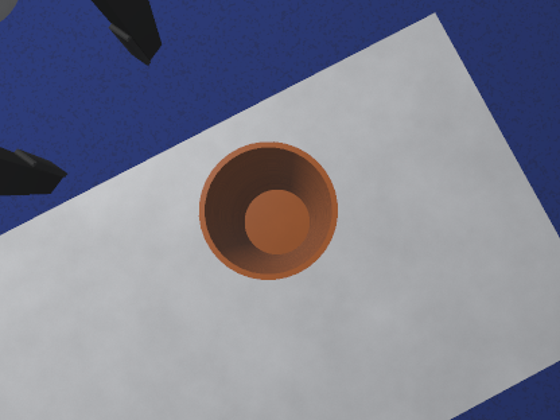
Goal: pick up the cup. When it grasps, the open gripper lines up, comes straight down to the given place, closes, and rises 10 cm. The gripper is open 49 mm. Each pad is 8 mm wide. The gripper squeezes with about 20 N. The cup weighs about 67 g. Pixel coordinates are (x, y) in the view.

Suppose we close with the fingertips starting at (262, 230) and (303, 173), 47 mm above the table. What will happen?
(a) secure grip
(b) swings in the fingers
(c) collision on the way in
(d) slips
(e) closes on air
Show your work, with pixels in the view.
Way in: a finger hits the cup at (309, 162).
Answer: c
